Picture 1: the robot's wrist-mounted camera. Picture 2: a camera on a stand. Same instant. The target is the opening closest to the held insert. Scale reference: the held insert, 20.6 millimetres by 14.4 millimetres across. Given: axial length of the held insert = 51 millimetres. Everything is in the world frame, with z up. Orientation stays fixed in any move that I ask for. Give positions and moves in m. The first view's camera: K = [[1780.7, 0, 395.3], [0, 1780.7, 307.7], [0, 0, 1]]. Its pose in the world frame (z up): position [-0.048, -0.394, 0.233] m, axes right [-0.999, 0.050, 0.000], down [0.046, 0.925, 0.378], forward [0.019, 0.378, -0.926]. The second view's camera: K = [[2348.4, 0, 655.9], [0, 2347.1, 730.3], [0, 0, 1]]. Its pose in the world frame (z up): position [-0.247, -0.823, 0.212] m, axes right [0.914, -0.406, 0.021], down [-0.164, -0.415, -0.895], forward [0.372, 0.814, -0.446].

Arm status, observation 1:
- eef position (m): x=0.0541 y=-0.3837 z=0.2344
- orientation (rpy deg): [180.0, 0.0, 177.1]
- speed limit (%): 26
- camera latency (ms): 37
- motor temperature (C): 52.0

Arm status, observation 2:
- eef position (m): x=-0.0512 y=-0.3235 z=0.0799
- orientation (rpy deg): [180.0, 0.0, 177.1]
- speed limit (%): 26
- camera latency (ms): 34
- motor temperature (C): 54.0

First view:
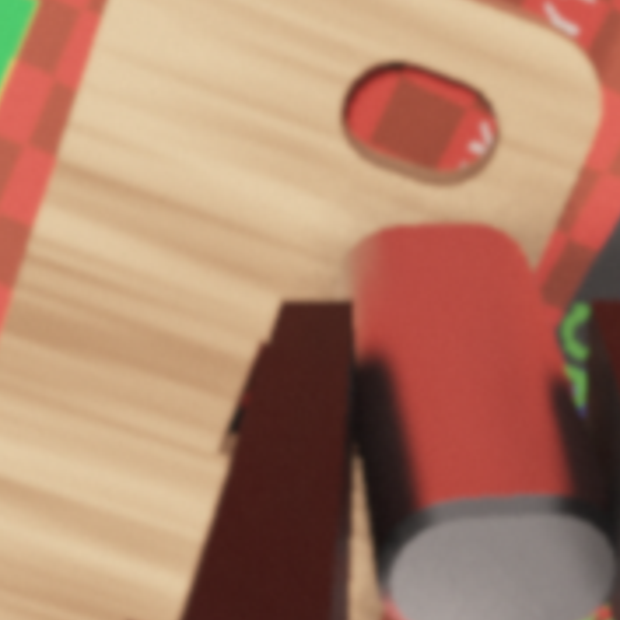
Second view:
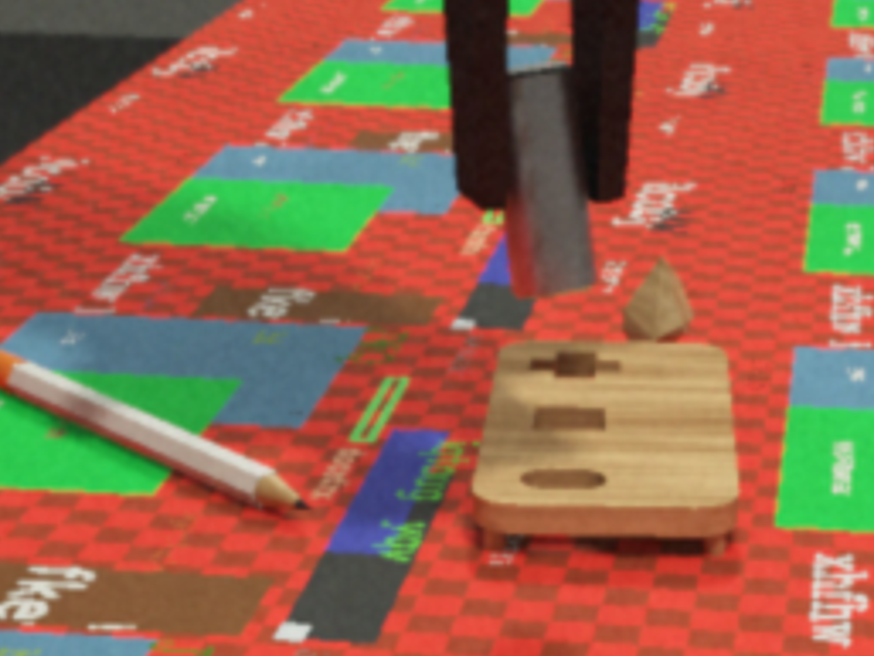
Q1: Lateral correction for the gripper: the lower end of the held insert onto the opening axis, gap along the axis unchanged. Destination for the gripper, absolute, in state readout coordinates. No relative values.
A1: x=-0.0507 y=-0.3271 z=0.0799

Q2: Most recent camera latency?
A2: 34 ms

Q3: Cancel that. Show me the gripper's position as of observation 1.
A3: x=0.0541 y=-0.3837 z=0.2344
